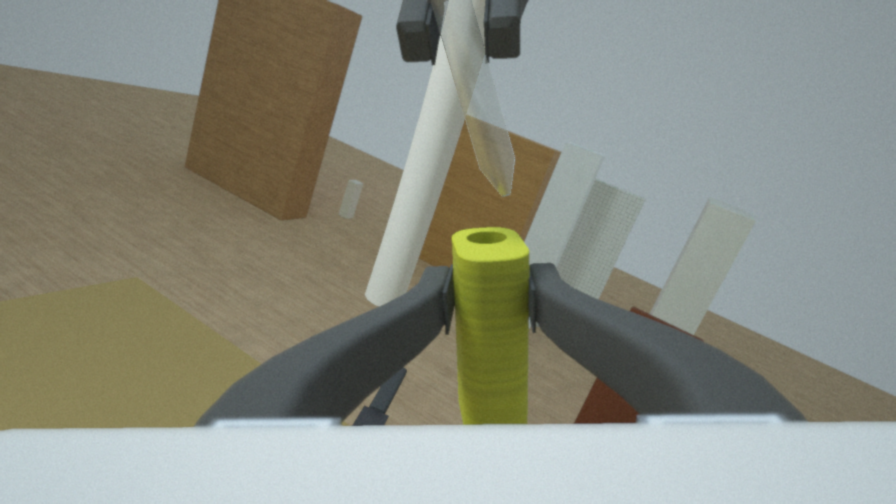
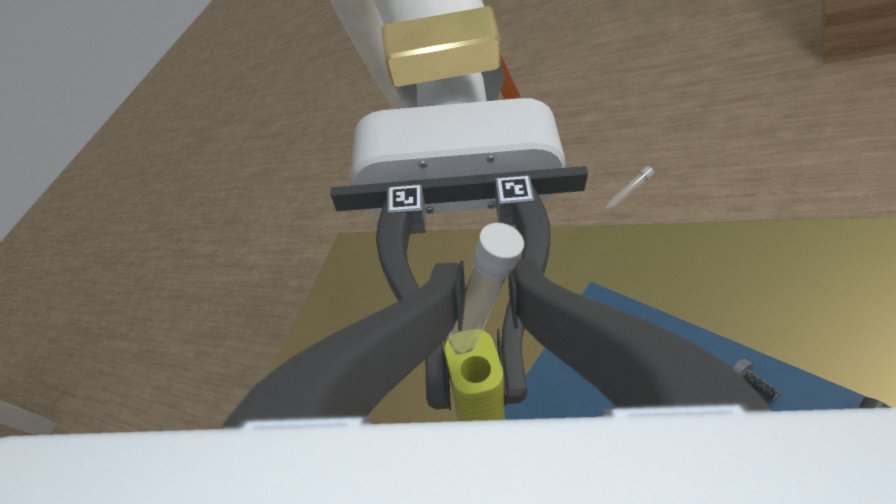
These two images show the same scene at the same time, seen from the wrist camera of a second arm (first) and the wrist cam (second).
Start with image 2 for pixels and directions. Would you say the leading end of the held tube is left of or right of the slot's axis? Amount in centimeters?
left, 0.56 cm
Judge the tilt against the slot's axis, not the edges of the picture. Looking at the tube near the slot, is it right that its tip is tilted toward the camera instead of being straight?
No
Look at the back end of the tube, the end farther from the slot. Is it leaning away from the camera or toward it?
Toward it
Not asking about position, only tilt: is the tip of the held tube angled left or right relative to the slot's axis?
left
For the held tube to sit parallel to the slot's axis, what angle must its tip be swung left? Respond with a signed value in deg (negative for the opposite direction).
-15
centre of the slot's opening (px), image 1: [486, 237]
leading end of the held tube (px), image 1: [506, 195]
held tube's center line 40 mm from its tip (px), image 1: [464, 47]
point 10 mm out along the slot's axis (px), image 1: [486, 203]
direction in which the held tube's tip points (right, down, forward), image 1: [0.29, 0.93, 0.22]
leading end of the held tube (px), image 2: [458, 352]
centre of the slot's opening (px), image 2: [475, 369]
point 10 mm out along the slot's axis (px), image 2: [474, 354]
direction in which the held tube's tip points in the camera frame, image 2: [-0.18, 0.62, 0.76]
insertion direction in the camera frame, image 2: [0.09, 0.69, 0.72]
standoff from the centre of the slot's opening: 1.22 cm
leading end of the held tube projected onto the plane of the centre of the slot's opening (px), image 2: [460, 369]
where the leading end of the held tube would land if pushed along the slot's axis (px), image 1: [506, 237]
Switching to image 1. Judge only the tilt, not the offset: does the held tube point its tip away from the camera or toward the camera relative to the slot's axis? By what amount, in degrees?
toward, 5 deg
